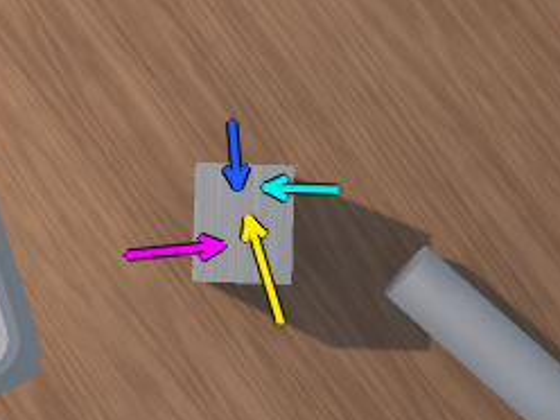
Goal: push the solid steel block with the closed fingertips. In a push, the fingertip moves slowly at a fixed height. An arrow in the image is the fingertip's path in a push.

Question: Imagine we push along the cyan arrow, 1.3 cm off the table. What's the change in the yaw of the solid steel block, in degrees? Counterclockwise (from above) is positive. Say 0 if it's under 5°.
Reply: 17
